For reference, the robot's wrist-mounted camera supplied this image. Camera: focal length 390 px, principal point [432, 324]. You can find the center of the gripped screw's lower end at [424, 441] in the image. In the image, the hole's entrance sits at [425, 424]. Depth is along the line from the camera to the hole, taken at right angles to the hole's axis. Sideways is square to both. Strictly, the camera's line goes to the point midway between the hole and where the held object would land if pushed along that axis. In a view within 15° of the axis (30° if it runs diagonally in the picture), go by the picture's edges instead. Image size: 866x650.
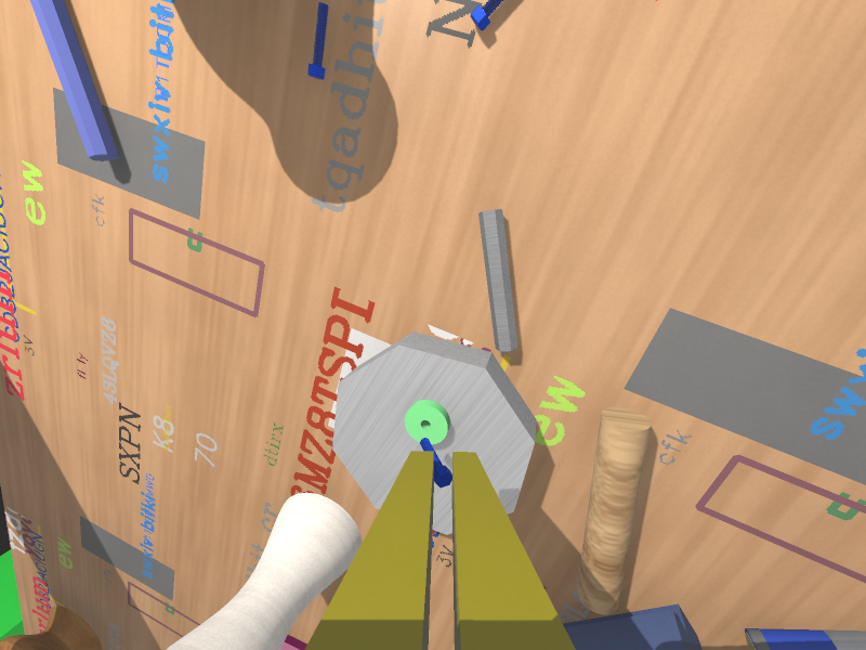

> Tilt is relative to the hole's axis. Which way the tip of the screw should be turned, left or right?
It should be turned to the right.
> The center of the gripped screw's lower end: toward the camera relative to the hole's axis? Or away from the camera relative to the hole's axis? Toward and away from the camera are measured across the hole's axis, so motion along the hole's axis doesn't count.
Away
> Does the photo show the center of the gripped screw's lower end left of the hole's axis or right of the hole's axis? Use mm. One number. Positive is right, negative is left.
2.1
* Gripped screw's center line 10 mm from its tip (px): [434, 461]
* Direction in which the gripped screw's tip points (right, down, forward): [-0.31, -0.29, 0.90]
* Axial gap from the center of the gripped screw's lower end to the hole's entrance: 6.1 mm
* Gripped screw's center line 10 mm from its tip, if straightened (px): [413, 461]
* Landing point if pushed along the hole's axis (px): [430, 430]
